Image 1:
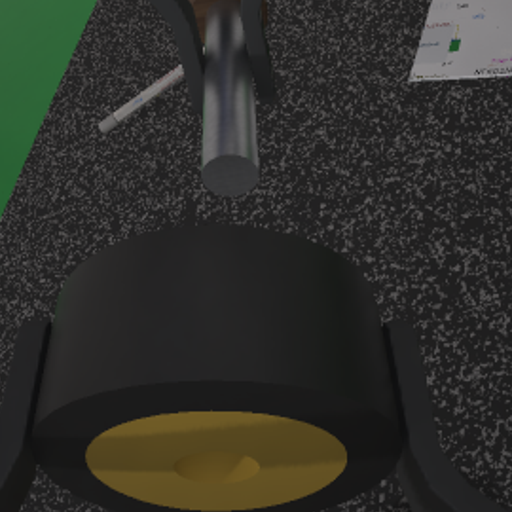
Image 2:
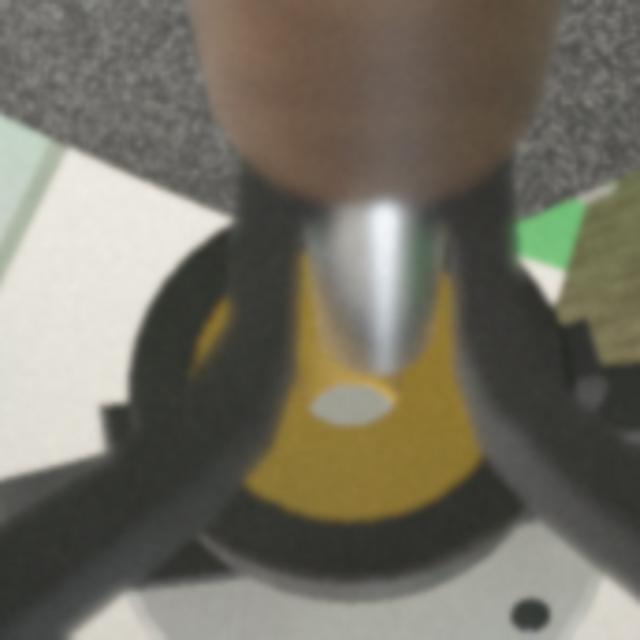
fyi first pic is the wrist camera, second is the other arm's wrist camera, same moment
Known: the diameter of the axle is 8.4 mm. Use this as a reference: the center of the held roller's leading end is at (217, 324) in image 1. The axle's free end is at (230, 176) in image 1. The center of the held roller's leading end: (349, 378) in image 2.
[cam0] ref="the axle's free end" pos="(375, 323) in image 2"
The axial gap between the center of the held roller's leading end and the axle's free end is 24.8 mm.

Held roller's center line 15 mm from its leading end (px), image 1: (216, 430)
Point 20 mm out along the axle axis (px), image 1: (231, 283)
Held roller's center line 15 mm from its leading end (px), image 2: (352, 414)
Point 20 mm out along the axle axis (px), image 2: (375, 385)
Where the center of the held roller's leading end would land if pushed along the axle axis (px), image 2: (344, 300)
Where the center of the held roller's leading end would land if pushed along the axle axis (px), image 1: (217, 187)

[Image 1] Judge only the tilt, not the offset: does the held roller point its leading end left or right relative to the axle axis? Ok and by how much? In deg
0°

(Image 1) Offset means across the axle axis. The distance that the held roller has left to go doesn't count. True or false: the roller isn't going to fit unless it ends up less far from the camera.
True

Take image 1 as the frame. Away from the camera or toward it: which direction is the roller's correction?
Toward the camera.

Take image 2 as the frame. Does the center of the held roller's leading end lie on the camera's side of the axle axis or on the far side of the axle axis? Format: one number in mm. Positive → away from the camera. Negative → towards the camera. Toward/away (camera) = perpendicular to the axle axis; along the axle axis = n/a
2

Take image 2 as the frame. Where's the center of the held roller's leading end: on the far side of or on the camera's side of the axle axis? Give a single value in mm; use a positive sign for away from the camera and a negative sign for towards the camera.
2

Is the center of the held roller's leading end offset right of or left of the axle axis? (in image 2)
Left

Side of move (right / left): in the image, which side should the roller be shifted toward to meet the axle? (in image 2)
Right
